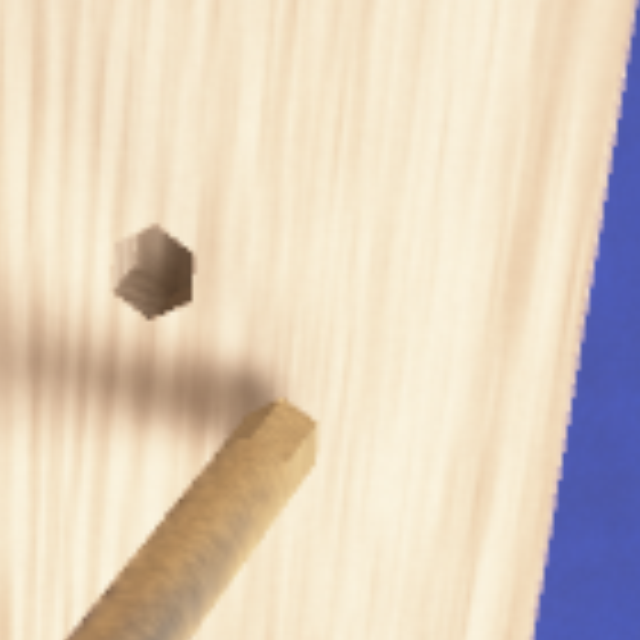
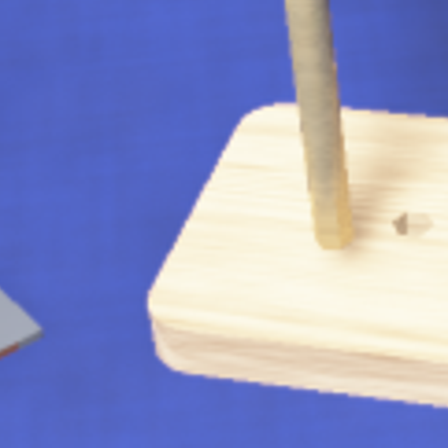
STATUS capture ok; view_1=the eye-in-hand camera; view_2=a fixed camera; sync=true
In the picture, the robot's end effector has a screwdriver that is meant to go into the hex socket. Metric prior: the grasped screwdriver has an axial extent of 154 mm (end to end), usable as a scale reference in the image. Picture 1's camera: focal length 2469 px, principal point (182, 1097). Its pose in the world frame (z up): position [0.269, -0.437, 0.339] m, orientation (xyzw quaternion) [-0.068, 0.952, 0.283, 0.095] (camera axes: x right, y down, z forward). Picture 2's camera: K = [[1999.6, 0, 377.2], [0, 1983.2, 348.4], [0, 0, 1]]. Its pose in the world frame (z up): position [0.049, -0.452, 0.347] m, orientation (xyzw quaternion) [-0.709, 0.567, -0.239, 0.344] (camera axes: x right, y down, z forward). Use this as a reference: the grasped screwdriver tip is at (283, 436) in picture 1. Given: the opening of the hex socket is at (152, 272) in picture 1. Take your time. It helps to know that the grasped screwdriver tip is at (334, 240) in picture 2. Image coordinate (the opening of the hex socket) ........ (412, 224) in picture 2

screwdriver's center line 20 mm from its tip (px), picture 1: (212, 530)
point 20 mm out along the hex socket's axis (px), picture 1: (90, 341)
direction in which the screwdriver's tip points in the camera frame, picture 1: [0.29, -0.55, 0.78]
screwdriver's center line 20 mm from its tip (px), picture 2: (322, 136)
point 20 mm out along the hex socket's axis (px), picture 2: (408, 127)
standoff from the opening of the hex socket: 4.5 mm
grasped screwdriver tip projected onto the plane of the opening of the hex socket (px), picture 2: (336, 262)
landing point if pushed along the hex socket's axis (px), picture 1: (293, 419)
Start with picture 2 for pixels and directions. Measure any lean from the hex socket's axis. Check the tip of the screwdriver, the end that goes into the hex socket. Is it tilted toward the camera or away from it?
Toward the camera
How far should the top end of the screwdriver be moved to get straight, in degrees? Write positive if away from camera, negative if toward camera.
-5°
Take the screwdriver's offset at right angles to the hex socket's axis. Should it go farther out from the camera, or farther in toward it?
Farther out from the camera, 9.2 mm.
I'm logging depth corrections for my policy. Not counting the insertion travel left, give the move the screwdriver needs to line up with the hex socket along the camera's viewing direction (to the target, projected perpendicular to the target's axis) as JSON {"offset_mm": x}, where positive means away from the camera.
{"offset_mm": 9.2}
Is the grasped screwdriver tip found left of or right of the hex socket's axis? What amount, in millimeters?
13.3 mm left
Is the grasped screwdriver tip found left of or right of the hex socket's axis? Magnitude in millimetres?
13.3 mm left
